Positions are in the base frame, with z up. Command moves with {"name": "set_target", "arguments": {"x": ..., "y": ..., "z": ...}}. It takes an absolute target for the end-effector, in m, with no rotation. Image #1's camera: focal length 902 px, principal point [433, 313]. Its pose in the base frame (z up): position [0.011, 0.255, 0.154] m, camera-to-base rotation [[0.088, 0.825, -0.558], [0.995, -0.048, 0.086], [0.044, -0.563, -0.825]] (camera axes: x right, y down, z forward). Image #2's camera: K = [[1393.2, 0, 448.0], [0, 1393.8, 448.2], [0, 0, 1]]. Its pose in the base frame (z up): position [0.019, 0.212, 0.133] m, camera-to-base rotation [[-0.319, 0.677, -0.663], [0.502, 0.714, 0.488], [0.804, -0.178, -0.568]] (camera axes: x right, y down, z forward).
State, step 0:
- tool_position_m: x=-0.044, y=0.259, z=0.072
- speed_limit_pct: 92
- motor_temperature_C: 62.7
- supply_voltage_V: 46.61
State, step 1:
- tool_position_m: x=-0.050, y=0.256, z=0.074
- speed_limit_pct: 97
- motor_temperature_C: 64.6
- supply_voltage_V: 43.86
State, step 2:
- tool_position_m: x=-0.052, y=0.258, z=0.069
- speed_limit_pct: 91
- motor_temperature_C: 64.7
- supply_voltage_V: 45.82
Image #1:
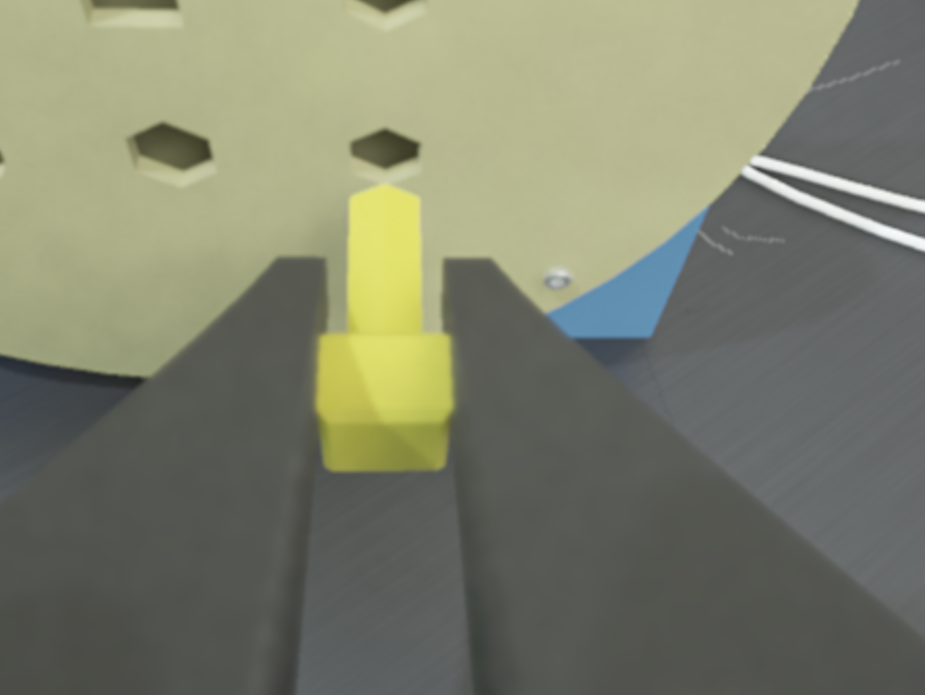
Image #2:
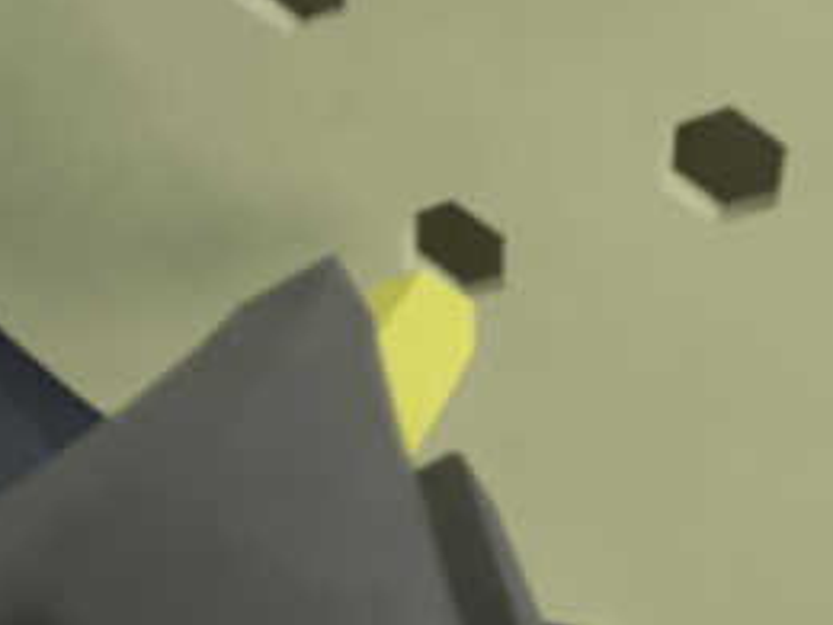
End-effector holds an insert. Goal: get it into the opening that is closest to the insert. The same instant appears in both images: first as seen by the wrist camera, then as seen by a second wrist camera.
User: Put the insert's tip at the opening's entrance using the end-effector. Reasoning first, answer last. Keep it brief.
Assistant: Now at x=-0.052, y=0.258, z=0.069
Move by x=-0.010, y=0.001, z=-0.002
x: -0.052 - 0.010 = -0.062
y: 0.258 + 0.001 = 0.259
z: 0.069 - 0.002 = 0.067
So: {"name": "set_target", "arguments": {"x": -0.062, "y": 0.259, "z": 0.067}}

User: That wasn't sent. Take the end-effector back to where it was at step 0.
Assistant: {"name": "set_target", "arguments": {"x": -0.044, "y": 0.259, "z": 0.072}}
